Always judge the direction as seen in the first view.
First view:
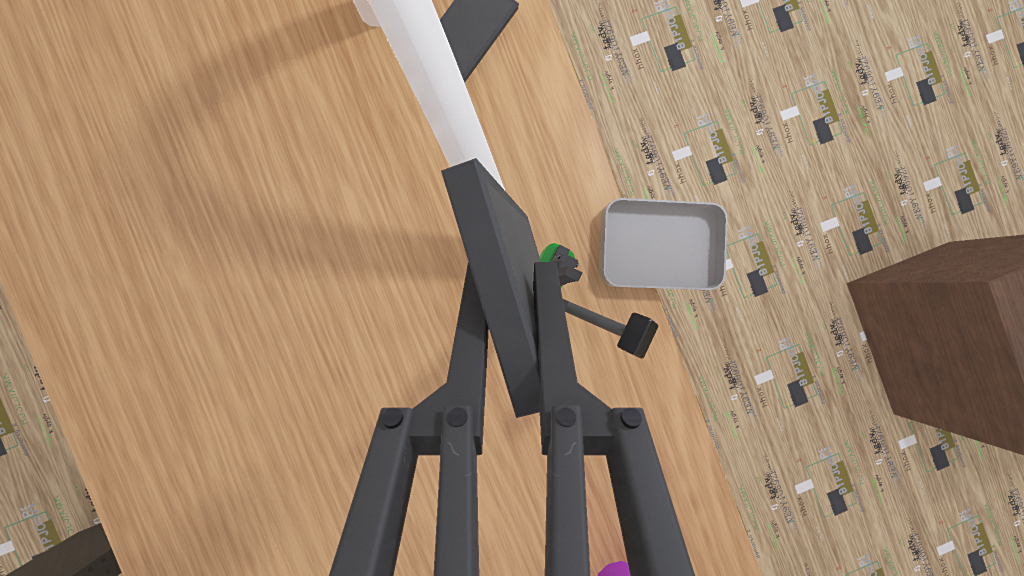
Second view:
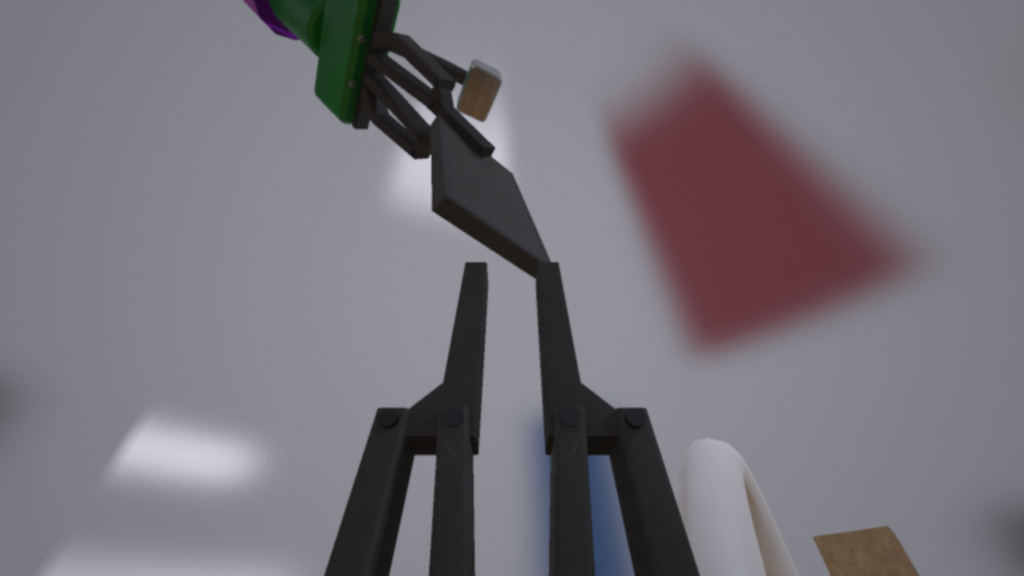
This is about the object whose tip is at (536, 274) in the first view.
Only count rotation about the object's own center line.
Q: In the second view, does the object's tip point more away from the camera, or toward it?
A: Toward
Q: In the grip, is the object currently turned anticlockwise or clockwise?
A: Anticlockwise
